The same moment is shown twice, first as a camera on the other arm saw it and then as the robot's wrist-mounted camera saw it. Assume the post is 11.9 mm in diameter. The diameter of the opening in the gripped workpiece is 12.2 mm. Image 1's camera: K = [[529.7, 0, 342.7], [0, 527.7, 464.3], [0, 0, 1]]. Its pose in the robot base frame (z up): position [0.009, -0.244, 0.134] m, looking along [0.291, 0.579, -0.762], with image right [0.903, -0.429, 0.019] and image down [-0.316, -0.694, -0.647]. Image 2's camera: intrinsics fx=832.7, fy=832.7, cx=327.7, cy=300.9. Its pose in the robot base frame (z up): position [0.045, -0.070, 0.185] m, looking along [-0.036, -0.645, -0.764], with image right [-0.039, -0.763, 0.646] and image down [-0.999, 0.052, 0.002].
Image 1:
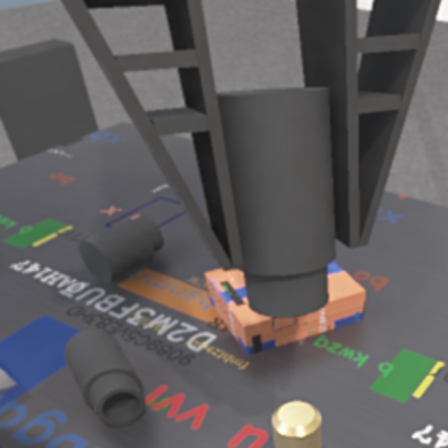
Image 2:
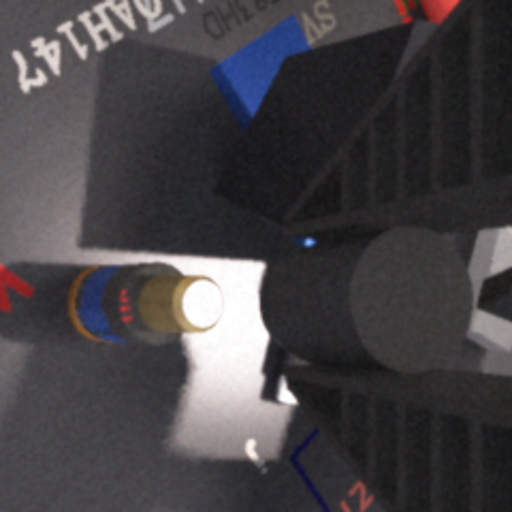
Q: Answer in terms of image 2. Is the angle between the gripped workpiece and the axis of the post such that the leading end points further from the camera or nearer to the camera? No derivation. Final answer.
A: further
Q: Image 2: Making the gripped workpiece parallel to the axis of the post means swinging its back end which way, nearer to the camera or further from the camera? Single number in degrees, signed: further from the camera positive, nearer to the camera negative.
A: 13
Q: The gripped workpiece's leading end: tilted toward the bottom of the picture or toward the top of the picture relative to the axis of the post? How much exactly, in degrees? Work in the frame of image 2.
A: 1° down
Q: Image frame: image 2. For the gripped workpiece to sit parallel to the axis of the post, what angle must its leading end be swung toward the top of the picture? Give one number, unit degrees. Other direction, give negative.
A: 1
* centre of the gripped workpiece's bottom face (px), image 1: (289, 302)
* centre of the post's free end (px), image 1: (296, 414)
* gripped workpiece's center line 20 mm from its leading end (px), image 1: (277, 190)
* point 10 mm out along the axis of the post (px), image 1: (294, 382)
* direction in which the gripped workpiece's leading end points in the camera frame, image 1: [0.04, 0.79, 0.61]
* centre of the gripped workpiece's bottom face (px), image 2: (301, 304)
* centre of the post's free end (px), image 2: (203, 303)
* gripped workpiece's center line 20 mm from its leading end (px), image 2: (360, 301)
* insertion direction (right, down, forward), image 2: [-0.65, 0.00, 0.76]
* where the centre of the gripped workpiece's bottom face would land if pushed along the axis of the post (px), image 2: (204, 303)
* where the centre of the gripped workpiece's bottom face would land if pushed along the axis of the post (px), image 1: (296, 414)
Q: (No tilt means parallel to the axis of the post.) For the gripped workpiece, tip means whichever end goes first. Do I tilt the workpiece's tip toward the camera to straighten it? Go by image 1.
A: No.
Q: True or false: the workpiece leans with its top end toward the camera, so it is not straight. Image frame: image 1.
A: False
